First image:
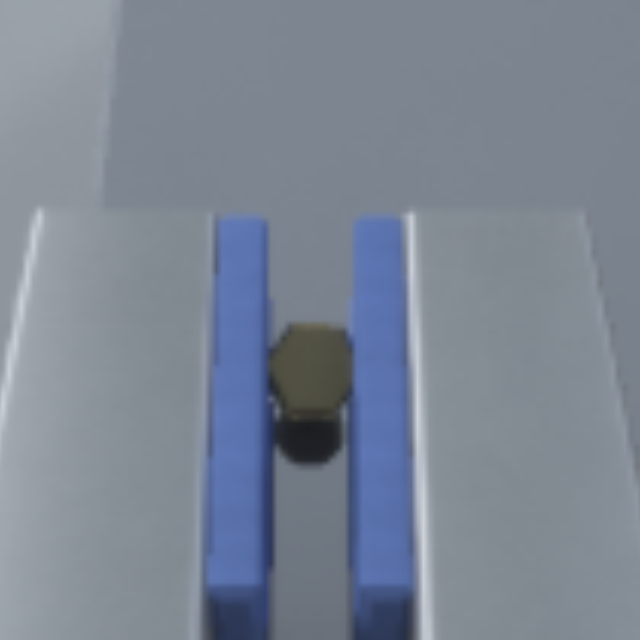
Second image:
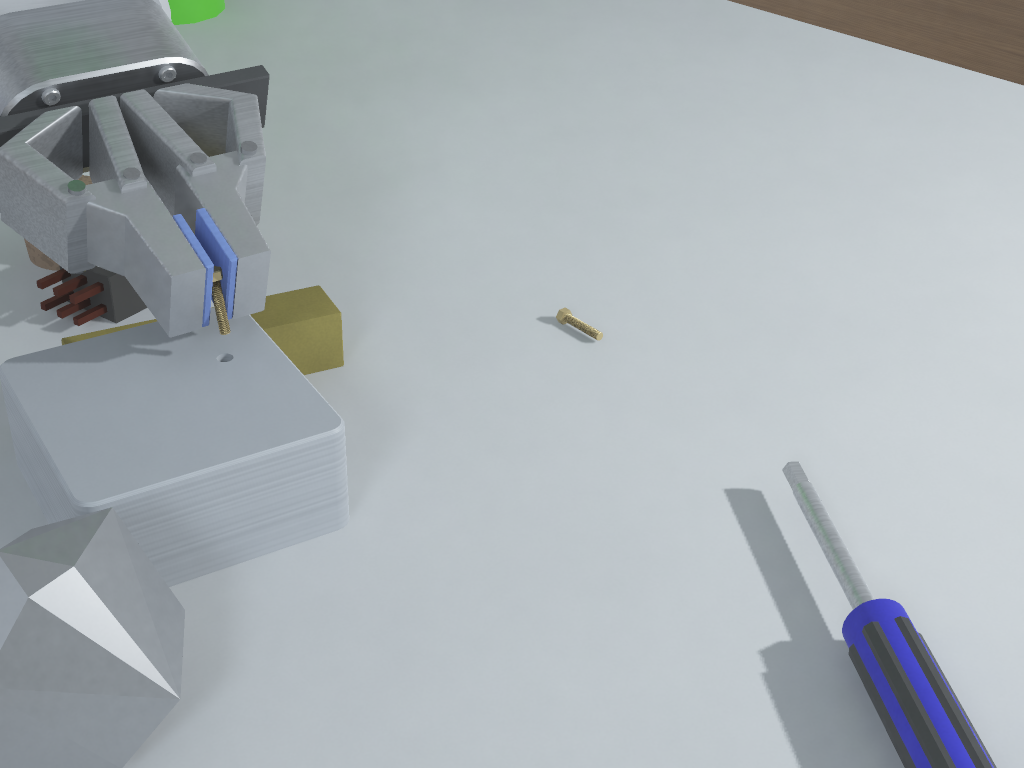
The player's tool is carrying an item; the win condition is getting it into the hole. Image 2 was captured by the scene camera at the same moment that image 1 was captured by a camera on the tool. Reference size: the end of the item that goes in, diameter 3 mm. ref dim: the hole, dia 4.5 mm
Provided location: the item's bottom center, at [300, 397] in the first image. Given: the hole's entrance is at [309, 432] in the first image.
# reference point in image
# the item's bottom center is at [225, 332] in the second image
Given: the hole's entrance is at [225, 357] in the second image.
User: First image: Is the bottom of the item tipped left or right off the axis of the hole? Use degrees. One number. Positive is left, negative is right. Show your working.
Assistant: Bottom at [300, 397]
10 mm back along its center line: [307, 383]
If it were straight, that would be at [298, 358]
The difference has a component of 8.1 px right
At about 18.25 px/mm, that's 8.1 / 18.25 = 0.4 mm
Its rear end leans asin(0.4 / 10) = 2° that way, so its bottom points left
So: 2
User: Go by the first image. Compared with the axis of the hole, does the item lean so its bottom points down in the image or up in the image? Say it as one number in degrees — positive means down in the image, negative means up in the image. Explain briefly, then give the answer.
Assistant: Bottom at [300, 397]
10 mm back along its center line: [307, 383]
If it were straight, that would be at [298, 358]
The difference has a component of 23.6 px down in the image
At about 17.66 px/mm, that's 23.6 / 17.66 = 1.3 mm
Its rear end leans asin(1.3 / 10) = 7° that way, so its bottom points up in the image
So: -7
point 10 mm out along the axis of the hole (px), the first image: [309, 399]
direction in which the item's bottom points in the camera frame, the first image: [-0.04, 0.29, 0.96]
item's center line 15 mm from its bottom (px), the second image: [214, 281]
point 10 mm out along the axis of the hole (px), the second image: [221, 325]
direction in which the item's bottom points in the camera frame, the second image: [0.09, 0.88, 0.46]
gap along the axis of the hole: 8.0 mm
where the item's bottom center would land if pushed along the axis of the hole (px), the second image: [227, 358]
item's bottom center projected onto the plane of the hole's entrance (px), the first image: [300, 423]
